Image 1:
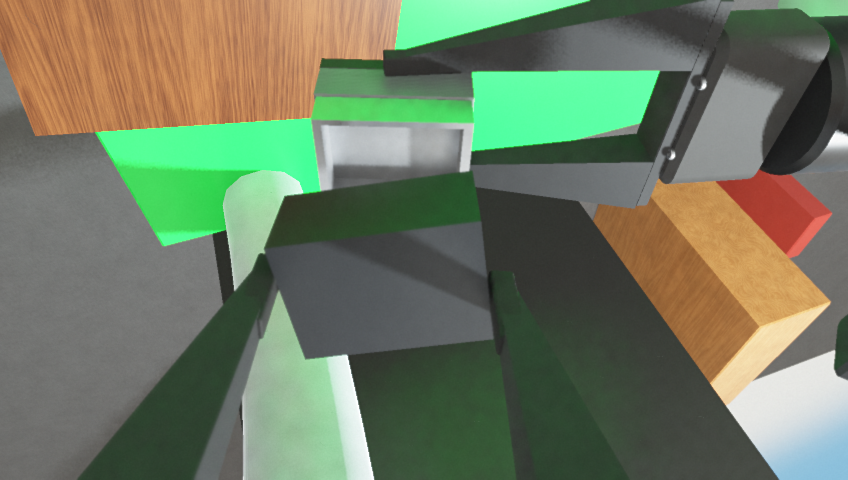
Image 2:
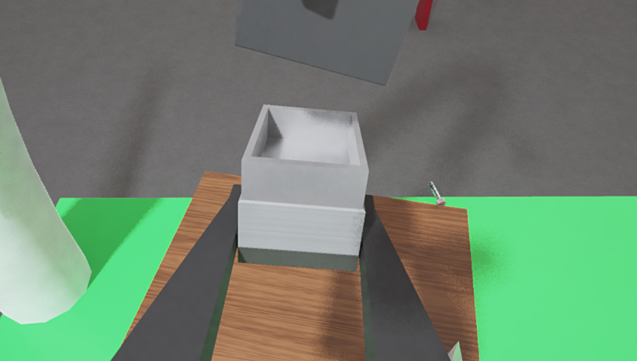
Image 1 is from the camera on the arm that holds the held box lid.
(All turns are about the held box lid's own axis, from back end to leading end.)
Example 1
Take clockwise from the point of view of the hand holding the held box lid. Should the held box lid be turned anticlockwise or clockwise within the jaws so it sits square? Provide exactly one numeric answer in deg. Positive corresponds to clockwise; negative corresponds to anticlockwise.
14

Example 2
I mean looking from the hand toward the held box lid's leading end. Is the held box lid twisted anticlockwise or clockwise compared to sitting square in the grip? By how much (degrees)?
anticlockwise, 14°

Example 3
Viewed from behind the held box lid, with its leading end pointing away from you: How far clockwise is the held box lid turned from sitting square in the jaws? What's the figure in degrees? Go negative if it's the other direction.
-14
